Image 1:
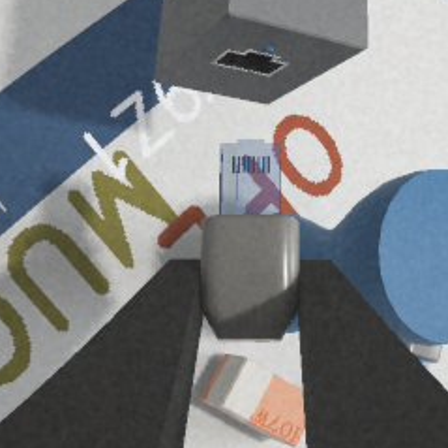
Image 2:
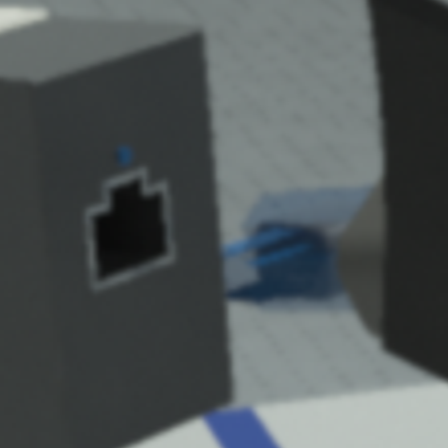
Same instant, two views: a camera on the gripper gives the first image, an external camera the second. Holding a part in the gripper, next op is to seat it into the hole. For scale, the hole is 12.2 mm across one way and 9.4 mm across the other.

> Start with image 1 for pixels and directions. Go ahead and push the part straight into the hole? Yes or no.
No. Swing the part's back end 2° left and 5° away from the camera, pivoting on its tip. Twist it 27° clockwise, as seen from its back end. Move the part 1 mm left and 1 mm towards the camera. Then guide it straight in.
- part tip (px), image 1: (250, 148)
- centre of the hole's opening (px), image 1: (249, 63)
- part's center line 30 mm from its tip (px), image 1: (249, 300)
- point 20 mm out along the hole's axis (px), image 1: (243, 159)
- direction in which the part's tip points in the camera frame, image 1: [0.00, -0.94, 0.34]
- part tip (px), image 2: (271, 251)
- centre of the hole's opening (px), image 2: (129, 236)
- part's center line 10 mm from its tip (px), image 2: (349, 248)
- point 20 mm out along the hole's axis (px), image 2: (282, 250)
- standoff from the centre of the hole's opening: 17 mm
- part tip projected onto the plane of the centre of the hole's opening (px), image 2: (140, 238)
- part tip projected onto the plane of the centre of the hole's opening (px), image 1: (255, 66)
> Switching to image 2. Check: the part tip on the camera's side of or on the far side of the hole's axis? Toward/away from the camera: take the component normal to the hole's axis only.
far side
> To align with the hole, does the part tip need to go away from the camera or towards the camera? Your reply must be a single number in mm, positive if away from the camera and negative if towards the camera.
-2
